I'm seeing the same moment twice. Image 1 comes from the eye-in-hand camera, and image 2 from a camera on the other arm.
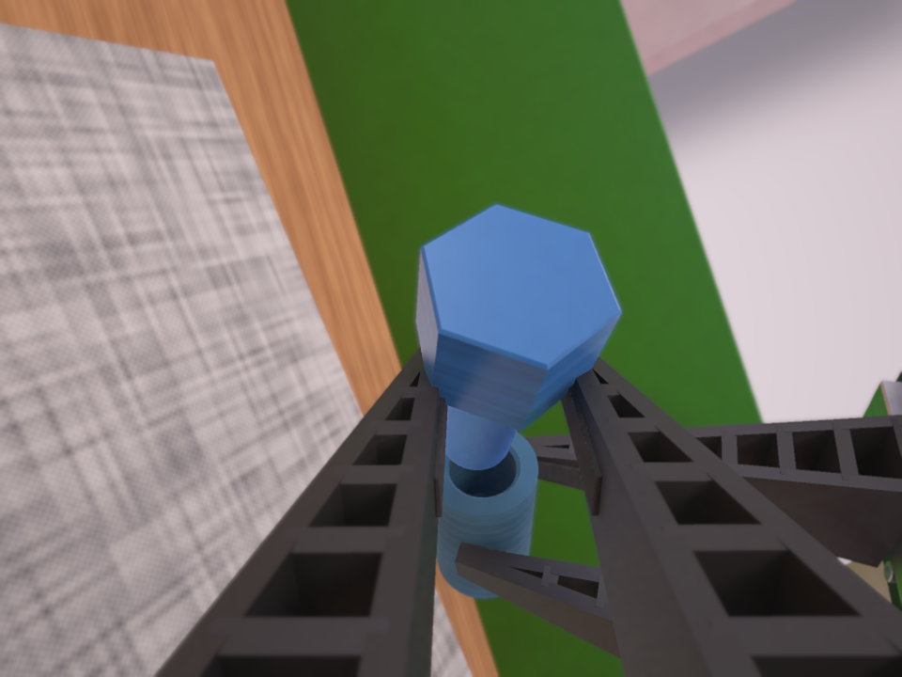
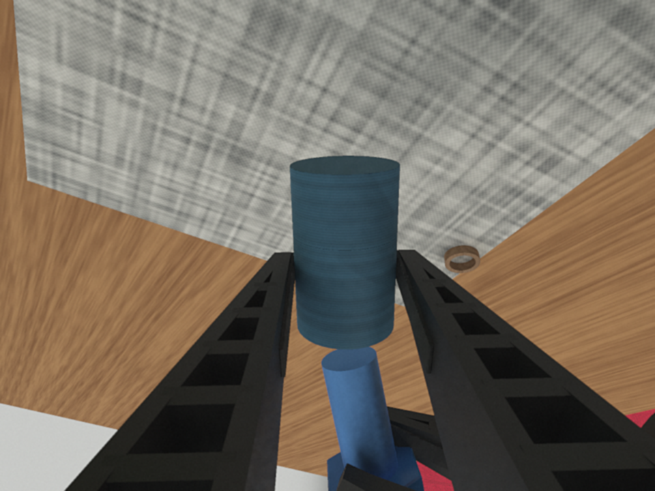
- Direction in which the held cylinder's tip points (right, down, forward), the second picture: [-0.20, -0.97, -0.17]
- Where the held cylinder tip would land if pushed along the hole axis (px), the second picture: (348, 319)
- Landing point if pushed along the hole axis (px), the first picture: (475, 467)
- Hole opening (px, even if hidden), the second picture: (345, 322)

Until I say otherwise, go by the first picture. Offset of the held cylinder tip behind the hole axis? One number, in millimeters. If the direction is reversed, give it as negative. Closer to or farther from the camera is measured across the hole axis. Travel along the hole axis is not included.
-0.6
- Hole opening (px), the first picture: (482, 465)

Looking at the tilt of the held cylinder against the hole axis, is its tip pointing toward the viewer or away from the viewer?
Away

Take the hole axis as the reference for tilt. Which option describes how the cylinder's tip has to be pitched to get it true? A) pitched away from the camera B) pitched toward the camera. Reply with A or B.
B

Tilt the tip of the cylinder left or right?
Right
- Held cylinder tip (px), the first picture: (475, 435)
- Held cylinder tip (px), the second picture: (348, 357)
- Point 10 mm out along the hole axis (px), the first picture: (482, 438)
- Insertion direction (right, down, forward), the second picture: [-0.02, -0.94, -0.34]
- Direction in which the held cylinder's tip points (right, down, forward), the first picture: [-0.08, 0.55, 0.83]
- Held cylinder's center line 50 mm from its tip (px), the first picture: (514, 294)

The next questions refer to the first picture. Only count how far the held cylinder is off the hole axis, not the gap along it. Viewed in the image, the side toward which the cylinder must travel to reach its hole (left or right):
Right
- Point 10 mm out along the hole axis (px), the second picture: (345, 354)

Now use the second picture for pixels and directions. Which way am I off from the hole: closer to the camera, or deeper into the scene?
Deeper into the scene.

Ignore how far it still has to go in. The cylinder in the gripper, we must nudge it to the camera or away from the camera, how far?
To the camera, 1.4 mm.

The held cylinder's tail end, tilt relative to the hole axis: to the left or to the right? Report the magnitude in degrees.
Right, 10.9 degrees

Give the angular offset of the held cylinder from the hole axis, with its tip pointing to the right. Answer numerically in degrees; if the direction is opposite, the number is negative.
-10.9
